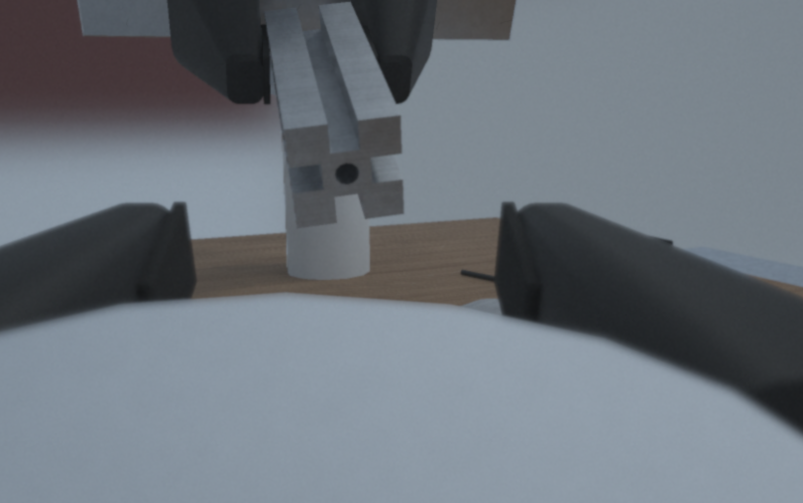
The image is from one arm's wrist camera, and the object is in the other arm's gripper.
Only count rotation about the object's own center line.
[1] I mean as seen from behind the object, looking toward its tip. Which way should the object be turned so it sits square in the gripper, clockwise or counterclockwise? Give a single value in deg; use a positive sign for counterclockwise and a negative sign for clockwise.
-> +6.6
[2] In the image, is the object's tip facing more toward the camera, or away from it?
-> Toward
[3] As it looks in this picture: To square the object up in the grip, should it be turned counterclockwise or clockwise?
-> Clockwise
